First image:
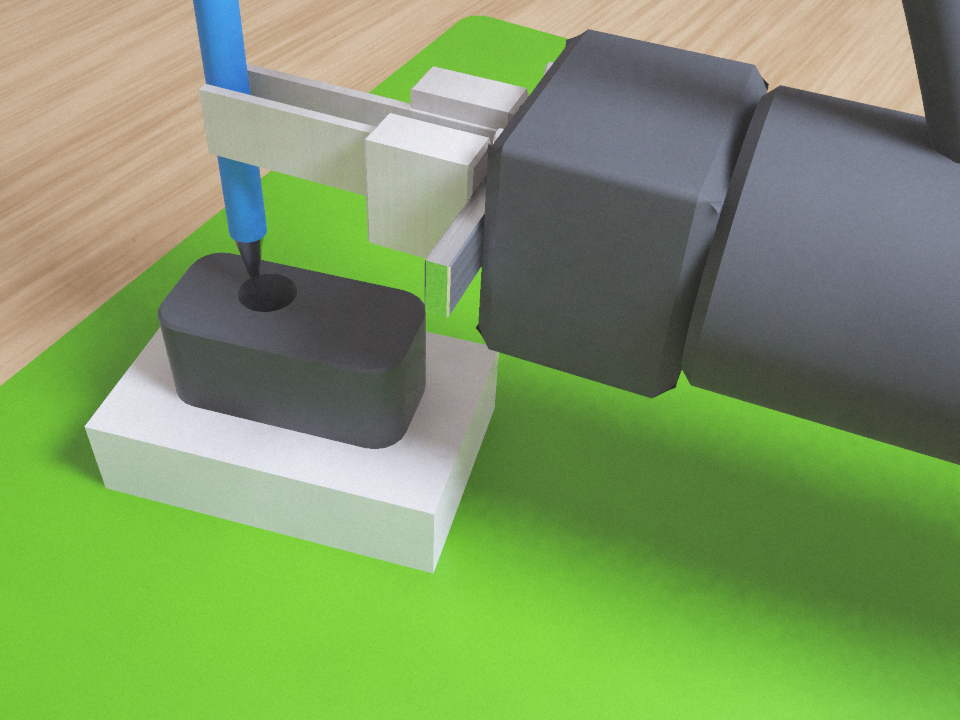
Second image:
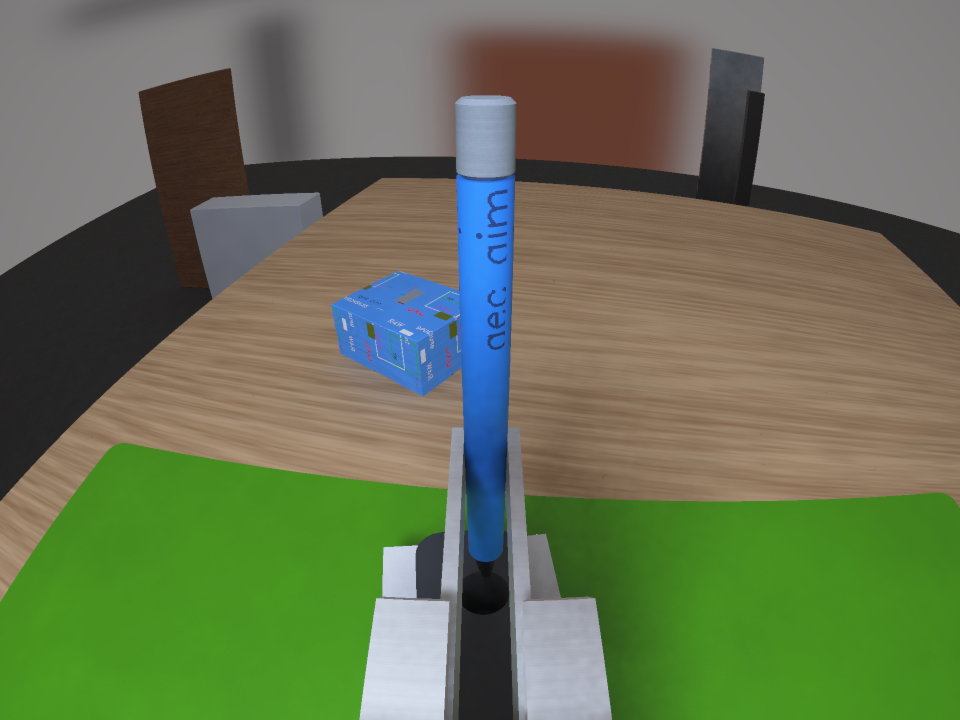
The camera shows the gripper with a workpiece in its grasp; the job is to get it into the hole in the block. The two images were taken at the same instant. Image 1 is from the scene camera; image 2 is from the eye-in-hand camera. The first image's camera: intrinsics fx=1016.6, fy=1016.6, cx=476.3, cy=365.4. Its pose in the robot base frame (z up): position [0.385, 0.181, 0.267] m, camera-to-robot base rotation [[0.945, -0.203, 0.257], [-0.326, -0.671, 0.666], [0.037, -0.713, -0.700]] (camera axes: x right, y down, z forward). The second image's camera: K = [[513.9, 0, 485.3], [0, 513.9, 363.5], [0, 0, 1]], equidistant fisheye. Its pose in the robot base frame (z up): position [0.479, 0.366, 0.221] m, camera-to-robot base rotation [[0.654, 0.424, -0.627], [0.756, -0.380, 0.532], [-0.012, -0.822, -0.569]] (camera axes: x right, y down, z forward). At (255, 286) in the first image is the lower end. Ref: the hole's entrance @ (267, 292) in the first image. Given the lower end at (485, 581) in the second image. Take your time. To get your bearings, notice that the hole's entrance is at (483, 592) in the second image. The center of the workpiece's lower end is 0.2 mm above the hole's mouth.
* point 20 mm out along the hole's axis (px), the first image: (260, 240)
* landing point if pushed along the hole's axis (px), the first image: (256, 287)
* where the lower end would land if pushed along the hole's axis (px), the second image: (485, 581)
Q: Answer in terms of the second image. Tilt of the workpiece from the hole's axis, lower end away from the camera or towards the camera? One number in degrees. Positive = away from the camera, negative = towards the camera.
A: 0
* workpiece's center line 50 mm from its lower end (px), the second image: (485, 488)
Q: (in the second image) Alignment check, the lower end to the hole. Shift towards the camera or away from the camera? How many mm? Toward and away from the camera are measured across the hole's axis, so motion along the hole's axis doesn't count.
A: towards, 4.4 mm
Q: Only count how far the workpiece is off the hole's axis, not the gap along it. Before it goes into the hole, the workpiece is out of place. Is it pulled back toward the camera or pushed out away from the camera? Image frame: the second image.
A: Pushed out
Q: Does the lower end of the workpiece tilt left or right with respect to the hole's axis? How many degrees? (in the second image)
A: left, 1°
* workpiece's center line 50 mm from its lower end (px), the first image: (236, 144)
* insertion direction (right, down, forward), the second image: [0.01, 0.82, 0.57]
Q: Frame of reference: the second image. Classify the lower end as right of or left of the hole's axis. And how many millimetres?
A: right, 0.9 mm
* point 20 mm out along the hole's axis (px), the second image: (482, 561)
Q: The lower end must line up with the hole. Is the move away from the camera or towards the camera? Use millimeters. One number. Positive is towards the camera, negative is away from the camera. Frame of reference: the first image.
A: 3.2
